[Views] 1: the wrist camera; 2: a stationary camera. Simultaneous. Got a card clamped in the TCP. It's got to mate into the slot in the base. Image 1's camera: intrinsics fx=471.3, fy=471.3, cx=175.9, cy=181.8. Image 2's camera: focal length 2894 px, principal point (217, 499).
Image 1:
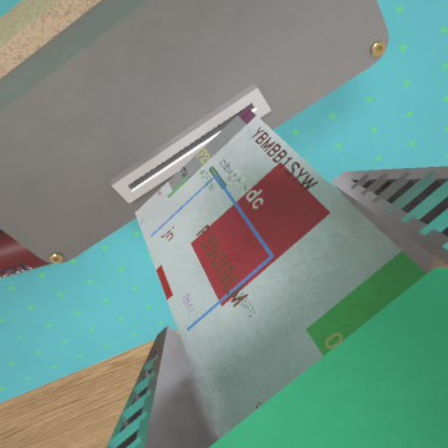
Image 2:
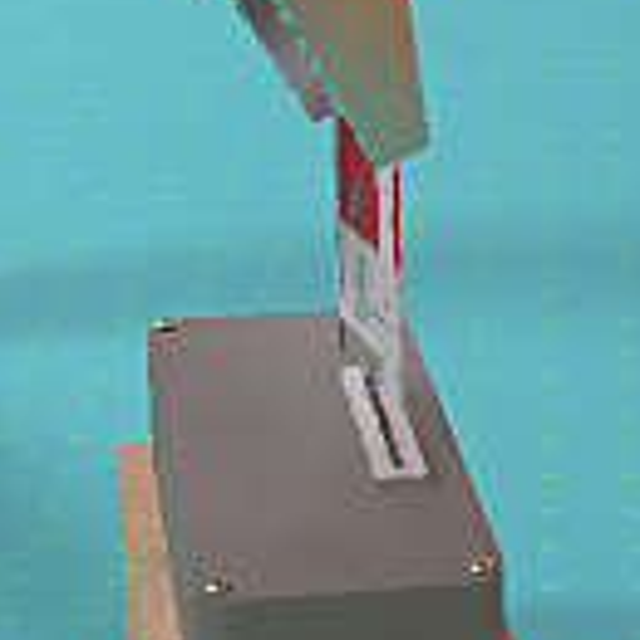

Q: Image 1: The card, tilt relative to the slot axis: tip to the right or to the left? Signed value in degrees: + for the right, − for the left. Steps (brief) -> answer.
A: Tip at (189, 161)
50 mm back along its center line: (247, 250)
If it were straight, that would be at (227, 263)
The difference has a component of 23.0 px to the right
At about 3.81 px/mm, that's 23.0 / 3.81 = 6.0 mm
Its rear end leans asin(6.0 / 50) = 7° that way, so its tip points to the left
Final answer: -7
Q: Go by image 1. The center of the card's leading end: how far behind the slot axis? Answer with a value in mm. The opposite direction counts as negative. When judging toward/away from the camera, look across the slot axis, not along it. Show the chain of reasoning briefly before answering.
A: Image 1: tip at (189, 161), slot at (189, 148)
Image 2: tip at (371, 378), slot at (383, 419)
Let g be the gap along the axis, d the offset away from image 1's camera, and s the offset to the right in image 1
s ≈ -1.6 mm
In image 1 it looks 4.1 mm out along the axis: 0.55 g + 0.83 d + 0.01 s = 4.1
In image 2 it looks 9.6 mm out along the axis: 0.91 g - 0.05 d + 0.4 s = 9.6
Solving: g = 11.1 mm, d = -2.4 mm
Final answer: -2.4
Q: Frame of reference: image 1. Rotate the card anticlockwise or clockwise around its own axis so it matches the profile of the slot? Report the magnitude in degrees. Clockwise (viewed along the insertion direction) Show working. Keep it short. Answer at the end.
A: Across its tip, its midline runs from (138, 210) to (244, 109)
Matched to the slot, that would run from (132, 205) to (249, 116)
So it's rolled about 7° anticlockwise
Final answer: Clockwise, 7°
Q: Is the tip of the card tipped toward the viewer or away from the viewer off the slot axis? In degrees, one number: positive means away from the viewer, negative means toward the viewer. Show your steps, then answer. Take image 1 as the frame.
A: Tip at (189, 161)
50 mm back along its center line: (247, 250)
If it were straight, that would be at (227, 263)
The difference has a component of 4.6 px toward the viewer
At about 2.6 px/mm, that's 4.6 / 2.6 = 1.8 mm
Its rear end leans asin(1.8 / 50) = 2° that way, so its tip points away from the viewer
Final answer: 2
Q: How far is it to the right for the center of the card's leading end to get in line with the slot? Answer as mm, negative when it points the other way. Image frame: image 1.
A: 1.6
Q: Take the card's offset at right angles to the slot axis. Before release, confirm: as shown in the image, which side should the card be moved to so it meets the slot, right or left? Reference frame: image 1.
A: Right
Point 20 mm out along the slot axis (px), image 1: (201, 179)
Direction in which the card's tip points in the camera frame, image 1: [-0.28, -0.50, 0.82]
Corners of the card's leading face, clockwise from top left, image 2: (341, 350), (345, 350), (403, 407), (399, 407)
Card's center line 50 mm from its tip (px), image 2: (364, 167)
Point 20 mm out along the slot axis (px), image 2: (382, 340)
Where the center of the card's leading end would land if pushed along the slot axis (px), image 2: (372, 421)
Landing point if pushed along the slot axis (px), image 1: (183, 145)
